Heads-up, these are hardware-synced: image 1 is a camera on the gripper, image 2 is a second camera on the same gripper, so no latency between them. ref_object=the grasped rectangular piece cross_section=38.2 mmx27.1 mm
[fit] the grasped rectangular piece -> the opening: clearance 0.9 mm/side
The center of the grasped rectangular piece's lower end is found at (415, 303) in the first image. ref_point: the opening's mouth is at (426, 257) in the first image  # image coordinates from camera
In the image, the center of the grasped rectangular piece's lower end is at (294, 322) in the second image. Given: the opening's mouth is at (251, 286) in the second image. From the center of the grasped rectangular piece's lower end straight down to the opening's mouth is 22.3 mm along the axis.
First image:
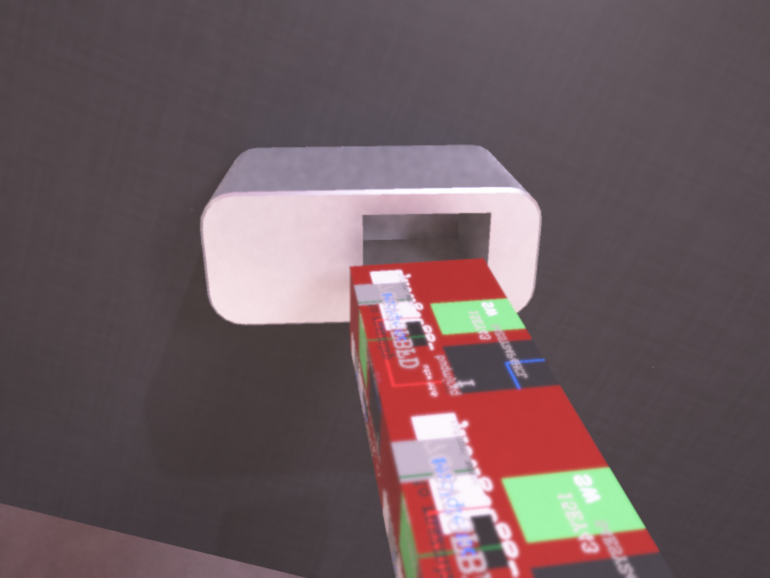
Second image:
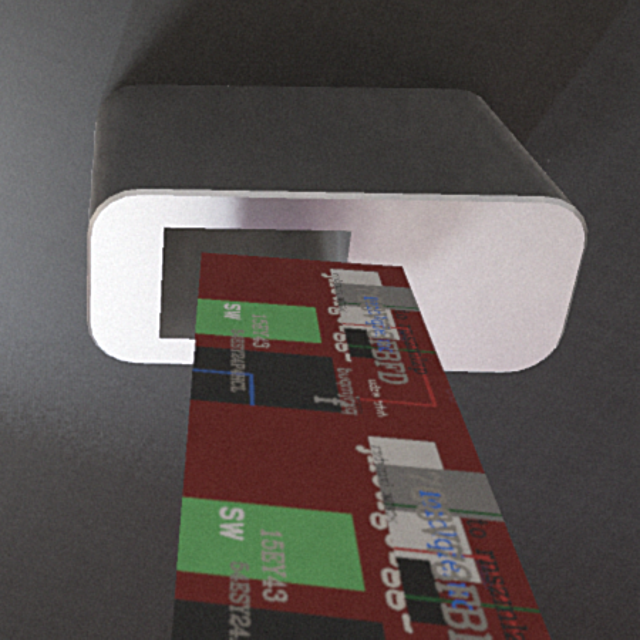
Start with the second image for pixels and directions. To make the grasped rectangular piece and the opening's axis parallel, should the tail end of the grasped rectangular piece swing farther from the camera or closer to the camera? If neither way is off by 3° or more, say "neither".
farther
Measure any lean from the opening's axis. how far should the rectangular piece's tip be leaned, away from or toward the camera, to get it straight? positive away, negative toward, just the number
-9°
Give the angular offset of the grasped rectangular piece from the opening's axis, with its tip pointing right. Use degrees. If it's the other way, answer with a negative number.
3
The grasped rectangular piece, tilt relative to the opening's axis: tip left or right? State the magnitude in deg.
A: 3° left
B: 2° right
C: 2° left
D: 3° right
D
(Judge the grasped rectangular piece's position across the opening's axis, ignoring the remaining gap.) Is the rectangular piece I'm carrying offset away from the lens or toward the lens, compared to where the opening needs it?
It's offset toward the lens.
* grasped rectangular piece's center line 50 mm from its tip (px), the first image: (458, 420)
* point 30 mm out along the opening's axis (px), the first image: (438, 296)
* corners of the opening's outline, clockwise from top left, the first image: (362, 214), (491, 212), (485, 297), (363, 300)
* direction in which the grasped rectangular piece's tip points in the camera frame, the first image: [-0.15, -0.51, 0.85]
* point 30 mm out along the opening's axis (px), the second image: (268, 367)
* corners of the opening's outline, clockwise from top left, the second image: (163, 227), (351, 230), (336, 343), (158, 338)
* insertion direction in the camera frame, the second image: [0.05, -0.46, 0.89]
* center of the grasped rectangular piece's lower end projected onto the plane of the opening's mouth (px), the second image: (279, 265)
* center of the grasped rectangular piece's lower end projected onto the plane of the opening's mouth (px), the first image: (408, 273)
